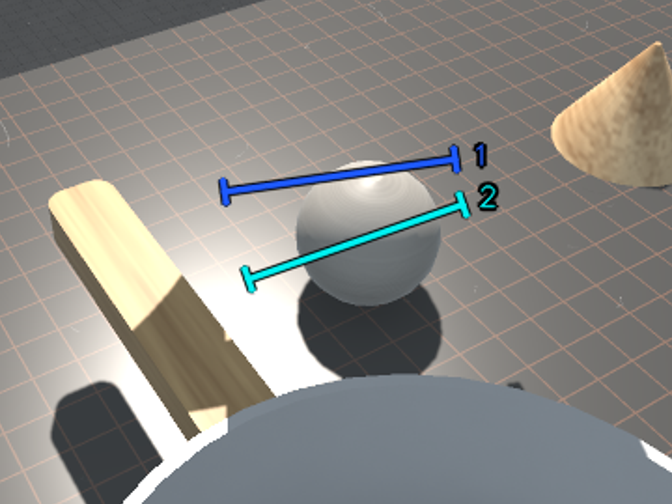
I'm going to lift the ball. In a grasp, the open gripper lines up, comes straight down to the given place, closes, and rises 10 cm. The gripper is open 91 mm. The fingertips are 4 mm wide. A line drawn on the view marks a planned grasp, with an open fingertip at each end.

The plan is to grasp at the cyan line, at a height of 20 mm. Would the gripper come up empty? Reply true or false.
false
